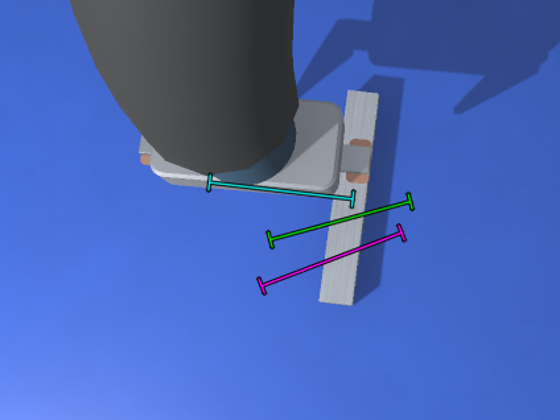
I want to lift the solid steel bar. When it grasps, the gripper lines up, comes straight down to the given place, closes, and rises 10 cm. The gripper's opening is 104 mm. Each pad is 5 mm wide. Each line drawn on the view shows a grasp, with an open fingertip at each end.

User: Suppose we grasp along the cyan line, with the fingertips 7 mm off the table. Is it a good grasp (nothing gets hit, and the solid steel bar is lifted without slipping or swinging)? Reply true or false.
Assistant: false
